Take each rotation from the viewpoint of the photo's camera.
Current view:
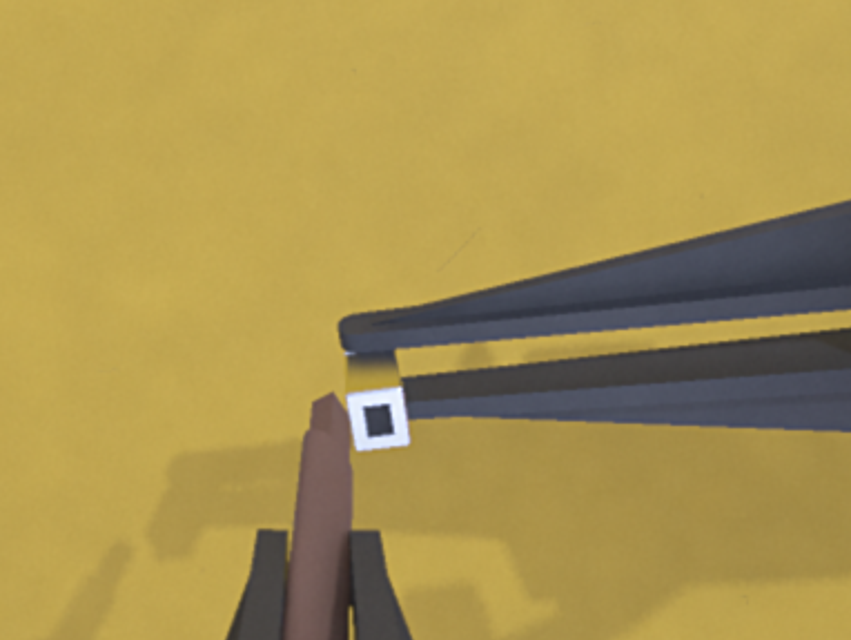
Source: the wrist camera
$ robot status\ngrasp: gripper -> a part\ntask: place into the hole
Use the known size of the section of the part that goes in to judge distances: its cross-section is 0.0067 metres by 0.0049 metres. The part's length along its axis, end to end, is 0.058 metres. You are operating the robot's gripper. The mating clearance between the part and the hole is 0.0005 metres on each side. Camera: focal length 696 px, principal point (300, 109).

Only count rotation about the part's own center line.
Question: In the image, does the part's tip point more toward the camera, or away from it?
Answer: away

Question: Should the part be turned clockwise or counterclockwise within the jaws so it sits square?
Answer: clockwise
